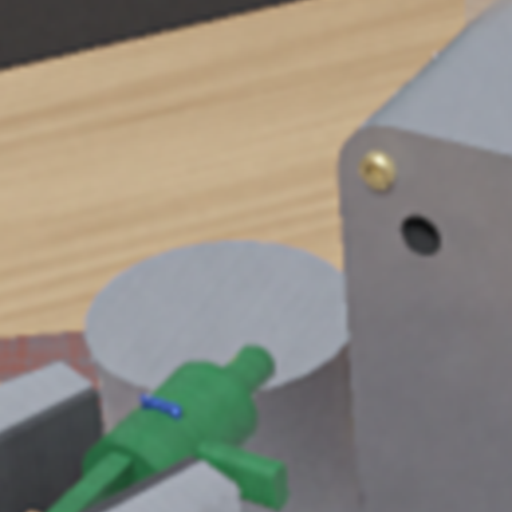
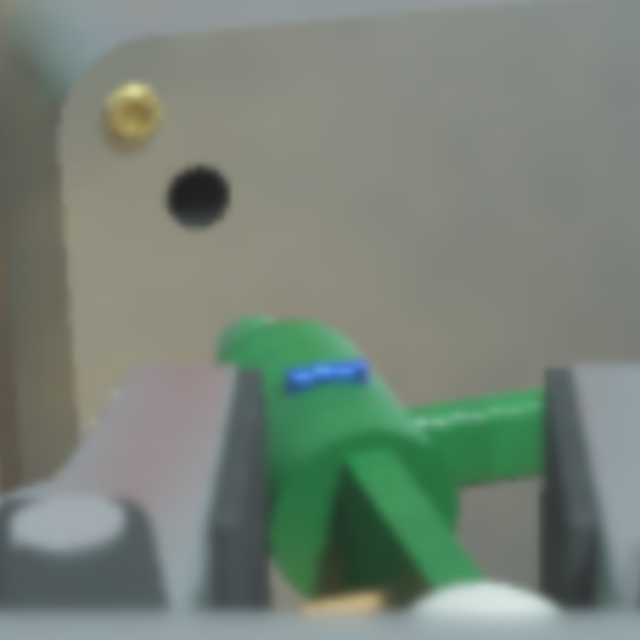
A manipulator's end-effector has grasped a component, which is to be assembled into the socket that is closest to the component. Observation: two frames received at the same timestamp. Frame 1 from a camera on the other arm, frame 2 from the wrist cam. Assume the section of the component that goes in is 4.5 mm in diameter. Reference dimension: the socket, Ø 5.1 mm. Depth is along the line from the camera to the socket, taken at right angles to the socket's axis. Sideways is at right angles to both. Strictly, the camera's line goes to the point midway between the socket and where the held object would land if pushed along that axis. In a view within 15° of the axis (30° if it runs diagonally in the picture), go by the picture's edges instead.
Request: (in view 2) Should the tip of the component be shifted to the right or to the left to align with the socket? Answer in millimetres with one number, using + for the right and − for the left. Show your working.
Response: Leading end at (248, 348), socket at (198, 197)
Gap along the axis ≈ 27.5 mm
Pushed straight in, it lands at (149, 207)
Its miss has a component of 49.2 px to the left
Scale that way ≈ 13.1 px/mm
Offset = 49.2 / 13.1 = 3.8 mm
So: 3.8
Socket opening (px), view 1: (420, 235)
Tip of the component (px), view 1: (259, 361)
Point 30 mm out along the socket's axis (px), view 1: (277, 381)
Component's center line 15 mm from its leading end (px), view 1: (178, 439)
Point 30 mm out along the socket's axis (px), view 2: (317, 351)
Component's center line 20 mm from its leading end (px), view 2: (343, 487)
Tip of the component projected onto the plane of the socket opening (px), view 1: (390, 230)
